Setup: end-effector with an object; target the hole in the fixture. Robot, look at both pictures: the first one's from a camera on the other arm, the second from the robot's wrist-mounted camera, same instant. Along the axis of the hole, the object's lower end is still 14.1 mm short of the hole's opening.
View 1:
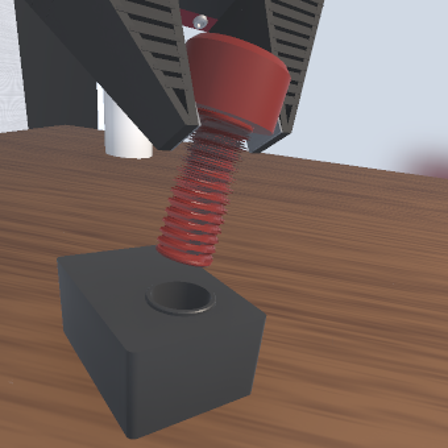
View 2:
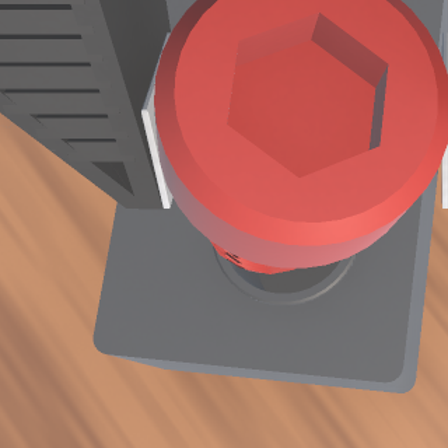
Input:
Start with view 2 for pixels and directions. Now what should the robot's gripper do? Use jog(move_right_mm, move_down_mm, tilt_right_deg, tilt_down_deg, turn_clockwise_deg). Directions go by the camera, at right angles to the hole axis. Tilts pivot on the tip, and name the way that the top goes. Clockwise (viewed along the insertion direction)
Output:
jog(0.3, 0.1, -15, 0, 0)
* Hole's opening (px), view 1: (181, 294)
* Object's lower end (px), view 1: (183, 257)
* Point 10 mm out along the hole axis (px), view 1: (183, 268)
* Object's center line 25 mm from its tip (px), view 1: (204, 180)
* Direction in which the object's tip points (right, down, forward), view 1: [-0.29, 0.90, 0.33]
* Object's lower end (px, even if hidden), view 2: (267, 211)
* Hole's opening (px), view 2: (285, 229)
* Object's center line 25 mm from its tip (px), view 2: (281, 173)
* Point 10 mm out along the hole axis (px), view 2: (274, 217)
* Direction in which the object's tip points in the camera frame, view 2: [-0.22, 0.24, 0.94]
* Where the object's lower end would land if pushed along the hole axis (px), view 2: (283, 229)
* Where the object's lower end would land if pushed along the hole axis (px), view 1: (180, 294)
